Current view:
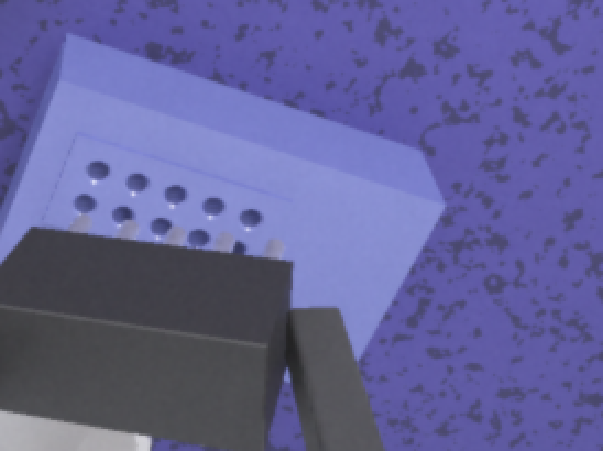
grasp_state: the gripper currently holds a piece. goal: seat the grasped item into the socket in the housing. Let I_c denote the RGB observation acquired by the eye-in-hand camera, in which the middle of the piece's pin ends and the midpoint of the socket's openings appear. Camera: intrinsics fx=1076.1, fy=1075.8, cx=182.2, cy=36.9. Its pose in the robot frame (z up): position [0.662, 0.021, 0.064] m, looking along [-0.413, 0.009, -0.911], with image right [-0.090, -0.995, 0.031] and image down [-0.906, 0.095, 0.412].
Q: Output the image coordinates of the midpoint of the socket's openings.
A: (168,212)
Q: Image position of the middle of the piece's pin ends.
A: (177,256)
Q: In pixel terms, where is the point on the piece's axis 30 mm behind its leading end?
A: (123,359)
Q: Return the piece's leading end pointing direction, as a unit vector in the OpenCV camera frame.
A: [0.24, -0.28, 0.93]
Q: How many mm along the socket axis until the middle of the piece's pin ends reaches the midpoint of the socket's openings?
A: 33.0 mm
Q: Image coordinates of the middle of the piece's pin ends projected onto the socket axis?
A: (171,322)
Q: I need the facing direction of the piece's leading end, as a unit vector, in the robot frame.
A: [-0.15, -0.26, -0.96]
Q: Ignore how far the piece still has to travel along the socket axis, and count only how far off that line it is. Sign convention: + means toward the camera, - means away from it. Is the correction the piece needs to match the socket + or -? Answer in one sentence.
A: The correction is -.
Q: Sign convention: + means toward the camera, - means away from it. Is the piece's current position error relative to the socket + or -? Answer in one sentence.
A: The error is +.
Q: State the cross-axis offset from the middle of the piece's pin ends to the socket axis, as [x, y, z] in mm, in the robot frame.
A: [-13.2, 2.1, 0.0]
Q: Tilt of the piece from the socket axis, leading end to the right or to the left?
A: Right
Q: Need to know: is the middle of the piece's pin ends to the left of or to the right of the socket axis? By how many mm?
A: Right, 1.3 mm
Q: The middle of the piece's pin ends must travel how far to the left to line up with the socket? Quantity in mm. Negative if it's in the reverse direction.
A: +1.3
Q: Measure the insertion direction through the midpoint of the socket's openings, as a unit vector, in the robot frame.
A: [0.00, 0.00, -1.00]
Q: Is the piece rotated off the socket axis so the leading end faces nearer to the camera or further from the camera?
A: Further
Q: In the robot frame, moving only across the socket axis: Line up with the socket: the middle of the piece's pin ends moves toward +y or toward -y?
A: +y
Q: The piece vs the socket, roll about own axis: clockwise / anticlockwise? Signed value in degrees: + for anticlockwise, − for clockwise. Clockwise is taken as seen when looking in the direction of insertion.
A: +21
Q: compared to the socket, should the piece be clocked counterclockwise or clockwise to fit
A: clockwise
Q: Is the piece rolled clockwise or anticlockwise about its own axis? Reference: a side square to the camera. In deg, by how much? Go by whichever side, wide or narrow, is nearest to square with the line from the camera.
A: Anticlockwise, 23°
